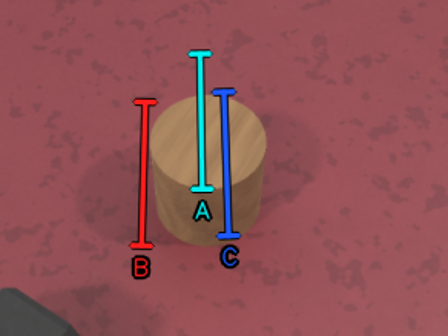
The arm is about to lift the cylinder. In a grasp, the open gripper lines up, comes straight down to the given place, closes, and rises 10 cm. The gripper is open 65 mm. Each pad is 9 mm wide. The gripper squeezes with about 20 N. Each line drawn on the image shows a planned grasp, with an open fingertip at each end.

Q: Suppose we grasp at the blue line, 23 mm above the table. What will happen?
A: It's held firmly, and lifts cleanly.
